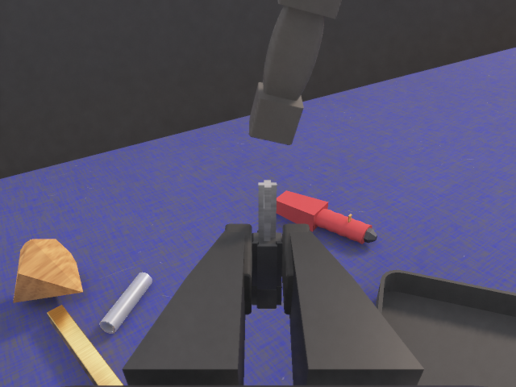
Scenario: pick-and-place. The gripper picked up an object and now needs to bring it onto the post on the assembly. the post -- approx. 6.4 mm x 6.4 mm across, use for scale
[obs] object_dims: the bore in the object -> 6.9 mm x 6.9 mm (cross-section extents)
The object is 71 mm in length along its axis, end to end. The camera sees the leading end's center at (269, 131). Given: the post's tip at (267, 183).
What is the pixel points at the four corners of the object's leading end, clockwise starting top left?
(249, 118), (288, 127), (291, 146), (248, 136)
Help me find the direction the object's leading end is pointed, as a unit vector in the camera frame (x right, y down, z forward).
[-0.24, 0.80, 0.55]
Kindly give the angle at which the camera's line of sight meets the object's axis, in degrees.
65.4°
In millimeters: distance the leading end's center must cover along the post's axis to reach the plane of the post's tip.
24 mm
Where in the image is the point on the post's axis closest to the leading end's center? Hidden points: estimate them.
(268, 115)
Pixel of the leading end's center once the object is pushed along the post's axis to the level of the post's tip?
(268, 208)
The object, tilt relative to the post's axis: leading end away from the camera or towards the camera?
away
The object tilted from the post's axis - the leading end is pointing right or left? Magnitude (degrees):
left, 14.0°
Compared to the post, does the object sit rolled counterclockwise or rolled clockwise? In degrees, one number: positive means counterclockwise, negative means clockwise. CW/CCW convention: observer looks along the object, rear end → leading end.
1.4
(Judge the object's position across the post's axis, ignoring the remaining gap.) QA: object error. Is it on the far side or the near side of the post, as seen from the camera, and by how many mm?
Near side, 19 mm
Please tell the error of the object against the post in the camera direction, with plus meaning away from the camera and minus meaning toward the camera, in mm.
-19 mm
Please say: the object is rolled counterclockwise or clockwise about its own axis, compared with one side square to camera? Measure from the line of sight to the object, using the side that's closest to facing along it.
counterclockwise
